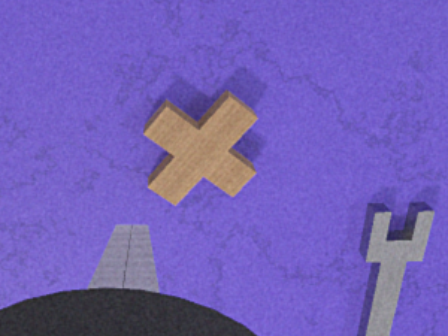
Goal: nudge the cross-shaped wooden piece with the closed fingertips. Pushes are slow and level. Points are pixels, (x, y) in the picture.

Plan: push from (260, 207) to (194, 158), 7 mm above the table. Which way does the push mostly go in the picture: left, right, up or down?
left

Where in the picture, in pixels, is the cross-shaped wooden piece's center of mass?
(200, 149)

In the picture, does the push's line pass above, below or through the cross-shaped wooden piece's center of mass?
Below it

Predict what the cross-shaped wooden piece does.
It slides, and turns clockwise by about 15° (seen from above).
